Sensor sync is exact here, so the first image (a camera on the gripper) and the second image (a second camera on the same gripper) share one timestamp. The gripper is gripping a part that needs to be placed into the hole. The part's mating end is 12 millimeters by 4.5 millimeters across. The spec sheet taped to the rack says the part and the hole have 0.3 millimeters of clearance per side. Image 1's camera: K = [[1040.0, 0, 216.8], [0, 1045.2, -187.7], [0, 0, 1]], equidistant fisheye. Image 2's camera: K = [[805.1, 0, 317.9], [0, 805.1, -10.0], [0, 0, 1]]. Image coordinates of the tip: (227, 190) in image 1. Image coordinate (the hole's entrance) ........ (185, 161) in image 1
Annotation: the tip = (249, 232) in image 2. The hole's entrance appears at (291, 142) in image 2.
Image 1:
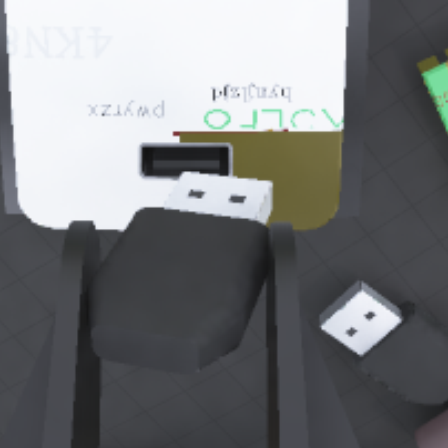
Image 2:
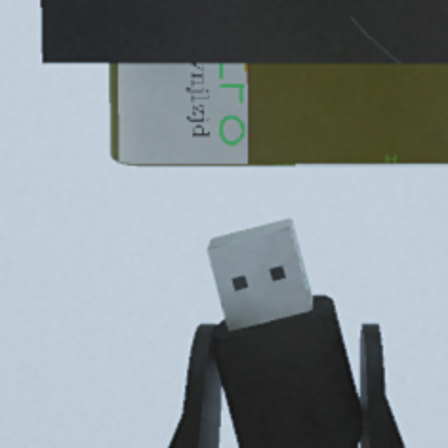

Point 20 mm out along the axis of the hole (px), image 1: (181, 229)
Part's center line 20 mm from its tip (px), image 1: (185, 272)
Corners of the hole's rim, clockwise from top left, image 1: (141, 145), (229, 145), (229, 176), (142, 176)
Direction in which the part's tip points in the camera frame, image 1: [0.25, -0.16, 0.96]
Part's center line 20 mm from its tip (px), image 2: (286, 370)
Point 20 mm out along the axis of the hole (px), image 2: (291, 287)
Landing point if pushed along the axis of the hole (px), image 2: (249, 138)
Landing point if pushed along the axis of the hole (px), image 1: (226, 148)
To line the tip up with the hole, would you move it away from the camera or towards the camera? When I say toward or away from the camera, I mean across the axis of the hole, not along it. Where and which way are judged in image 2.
Towards
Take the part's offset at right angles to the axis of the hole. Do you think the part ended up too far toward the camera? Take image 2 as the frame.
No
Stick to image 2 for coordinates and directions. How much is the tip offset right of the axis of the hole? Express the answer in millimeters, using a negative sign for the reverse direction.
-5.8
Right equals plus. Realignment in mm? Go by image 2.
5.8 mm
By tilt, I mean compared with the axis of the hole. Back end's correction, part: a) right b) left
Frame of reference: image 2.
b
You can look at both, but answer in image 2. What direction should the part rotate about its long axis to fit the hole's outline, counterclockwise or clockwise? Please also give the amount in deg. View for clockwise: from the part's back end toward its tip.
0°
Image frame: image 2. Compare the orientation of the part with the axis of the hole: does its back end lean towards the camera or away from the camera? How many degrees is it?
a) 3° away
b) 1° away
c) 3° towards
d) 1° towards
c
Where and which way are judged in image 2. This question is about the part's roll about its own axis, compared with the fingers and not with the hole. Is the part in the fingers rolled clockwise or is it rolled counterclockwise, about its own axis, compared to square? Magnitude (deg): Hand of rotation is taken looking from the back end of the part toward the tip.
0°
